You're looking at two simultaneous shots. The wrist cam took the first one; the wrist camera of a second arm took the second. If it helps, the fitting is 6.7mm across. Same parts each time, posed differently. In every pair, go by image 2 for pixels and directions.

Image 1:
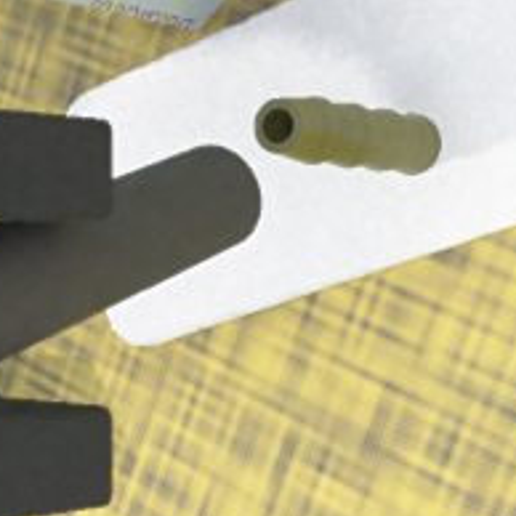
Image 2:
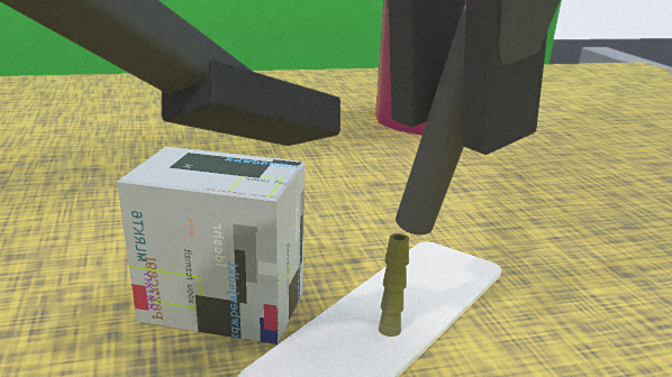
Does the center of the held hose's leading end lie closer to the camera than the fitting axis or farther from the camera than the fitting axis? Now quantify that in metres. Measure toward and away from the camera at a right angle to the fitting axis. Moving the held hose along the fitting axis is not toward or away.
Closer, 0.0063 m
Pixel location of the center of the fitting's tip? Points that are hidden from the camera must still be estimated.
(399, 237)
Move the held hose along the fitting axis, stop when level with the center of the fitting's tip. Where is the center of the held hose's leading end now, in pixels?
(411, 249)
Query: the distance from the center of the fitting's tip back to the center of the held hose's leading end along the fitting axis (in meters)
0.0075 m

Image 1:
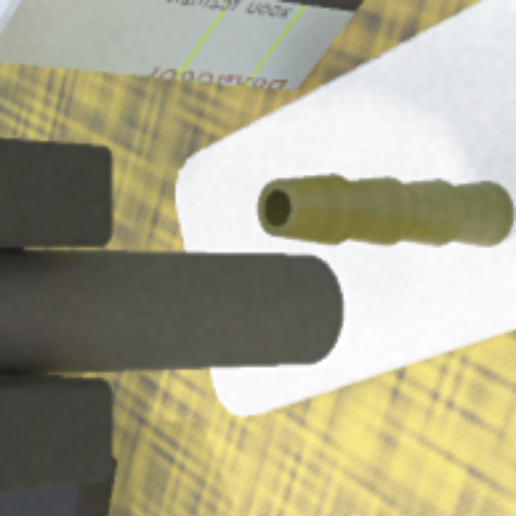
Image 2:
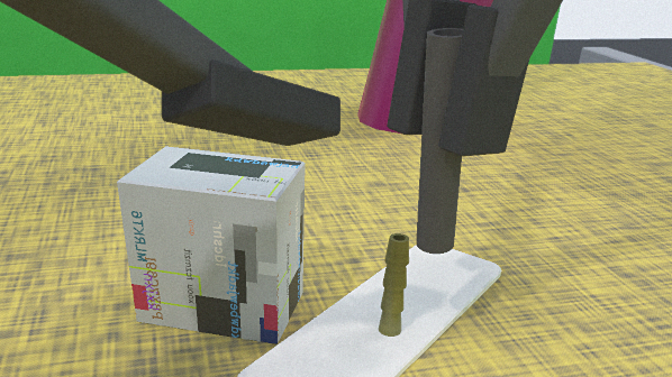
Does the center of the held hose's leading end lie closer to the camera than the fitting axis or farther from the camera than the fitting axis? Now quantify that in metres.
Closer, 0.0030 m
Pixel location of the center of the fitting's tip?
(399, 237)
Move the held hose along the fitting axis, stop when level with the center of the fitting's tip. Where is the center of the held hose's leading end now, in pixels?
(434, 246)
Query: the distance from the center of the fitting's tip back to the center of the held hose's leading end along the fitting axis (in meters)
0.0005 m

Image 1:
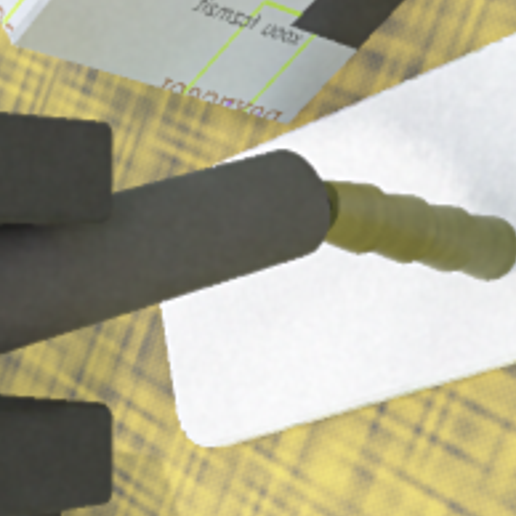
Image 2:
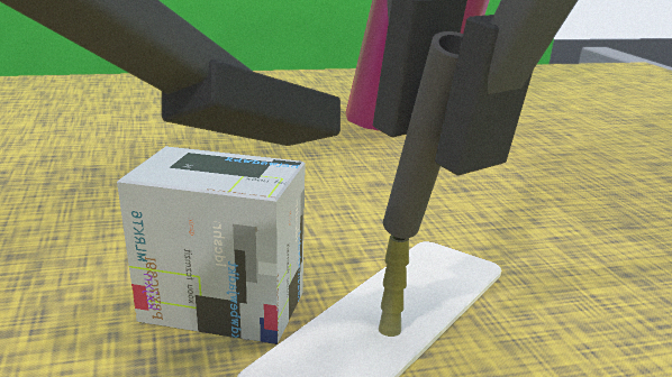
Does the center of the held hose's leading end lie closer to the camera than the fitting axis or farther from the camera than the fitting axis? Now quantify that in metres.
0.0000 m
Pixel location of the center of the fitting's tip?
(399, 237)
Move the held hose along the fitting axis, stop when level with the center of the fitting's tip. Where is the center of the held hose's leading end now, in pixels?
(399, 237)
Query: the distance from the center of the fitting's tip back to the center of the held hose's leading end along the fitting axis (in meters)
0.0036 m
